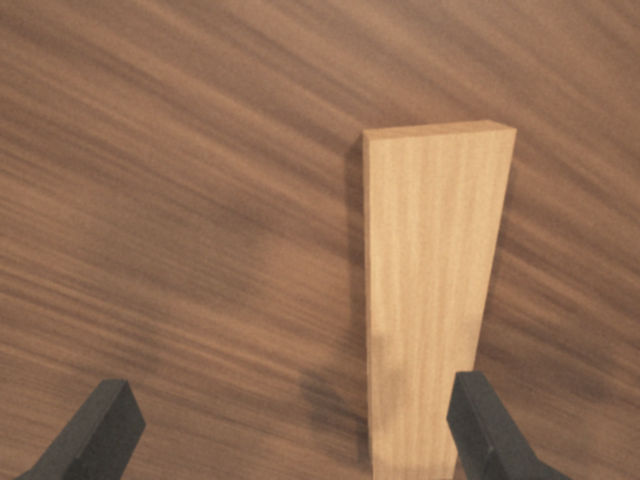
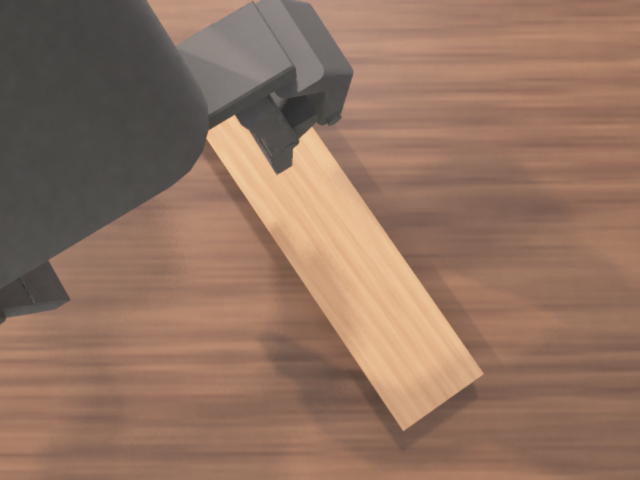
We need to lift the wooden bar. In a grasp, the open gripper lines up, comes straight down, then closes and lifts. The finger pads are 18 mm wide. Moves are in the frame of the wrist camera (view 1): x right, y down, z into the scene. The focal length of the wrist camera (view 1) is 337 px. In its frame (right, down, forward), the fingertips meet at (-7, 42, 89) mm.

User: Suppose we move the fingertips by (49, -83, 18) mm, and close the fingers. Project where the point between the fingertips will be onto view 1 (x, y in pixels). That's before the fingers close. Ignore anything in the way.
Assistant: (450, 111)

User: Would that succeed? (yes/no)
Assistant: yes
